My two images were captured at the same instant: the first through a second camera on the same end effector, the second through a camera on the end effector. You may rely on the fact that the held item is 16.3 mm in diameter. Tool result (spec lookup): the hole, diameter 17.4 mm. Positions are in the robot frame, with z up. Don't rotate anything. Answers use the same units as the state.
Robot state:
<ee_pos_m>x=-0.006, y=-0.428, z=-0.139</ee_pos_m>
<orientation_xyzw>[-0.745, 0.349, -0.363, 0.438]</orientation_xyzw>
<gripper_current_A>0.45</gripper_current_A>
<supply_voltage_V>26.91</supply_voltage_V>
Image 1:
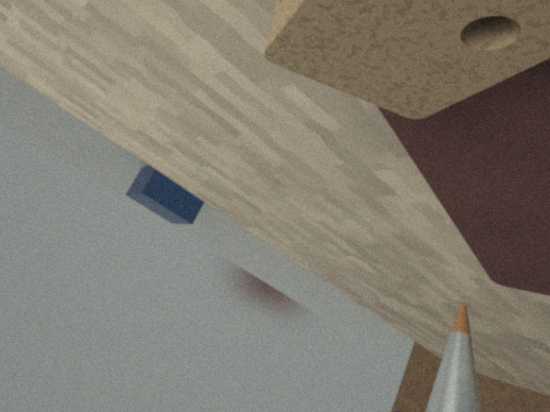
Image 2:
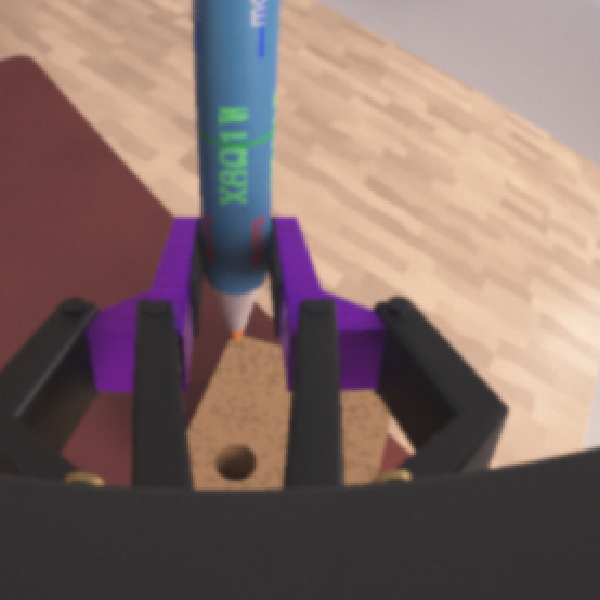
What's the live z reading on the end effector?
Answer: -0.139 m
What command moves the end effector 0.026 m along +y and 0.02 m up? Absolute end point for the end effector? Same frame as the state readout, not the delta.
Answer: x=-0.006, y=-0.402, z=-0.119
